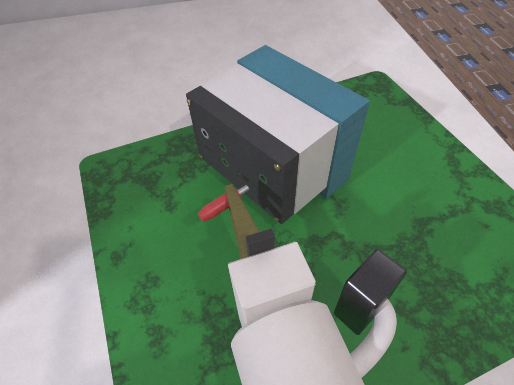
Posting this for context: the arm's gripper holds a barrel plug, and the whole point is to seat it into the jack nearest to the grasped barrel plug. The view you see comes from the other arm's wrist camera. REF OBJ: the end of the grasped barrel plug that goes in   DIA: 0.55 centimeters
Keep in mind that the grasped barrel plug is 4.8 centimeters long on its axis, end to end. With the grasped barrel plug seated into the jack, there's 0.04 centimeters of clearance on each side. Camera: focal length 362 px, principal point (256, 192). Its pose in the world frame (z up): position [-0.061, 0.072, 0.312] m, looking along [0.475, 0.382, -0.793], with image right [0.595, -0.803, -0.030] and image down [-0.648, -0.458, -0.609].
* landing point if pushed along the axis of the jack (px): (262, 176)
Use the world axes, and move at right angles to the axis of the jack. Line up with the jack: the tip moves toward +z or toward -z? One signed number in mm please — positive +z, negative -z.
-3
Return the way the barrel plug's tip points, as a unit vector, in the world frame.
[0.96, -0.27, 0.04]
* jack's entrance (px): (263, 178)
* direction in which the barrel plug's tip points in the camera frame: [0.79, -0.52, 0.32]
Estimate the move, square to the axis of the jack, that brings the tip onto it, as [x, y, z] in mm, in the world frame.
[-0.1, -0.8, -2.8]
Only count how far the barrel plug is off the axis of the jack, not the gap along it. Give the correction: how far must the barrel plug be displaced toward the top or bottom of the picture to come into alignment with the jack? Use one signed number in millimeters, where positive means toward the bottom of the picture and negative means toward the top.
+2 mm
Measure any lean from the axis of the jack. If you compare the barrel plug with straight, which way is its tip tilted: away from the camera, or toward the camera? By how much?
Toward the camera, 5 degrees
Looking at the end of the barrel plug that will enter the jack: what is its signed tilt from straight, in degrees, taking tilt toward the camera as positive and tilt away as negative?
5°
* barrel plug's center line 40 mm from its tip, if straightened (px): (211, 214)
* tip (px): (247, 187)
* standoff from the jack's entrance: 17 mm
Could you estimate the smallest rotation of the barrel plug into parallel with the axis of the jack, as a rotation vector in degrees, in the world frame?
[0, 2, 6]
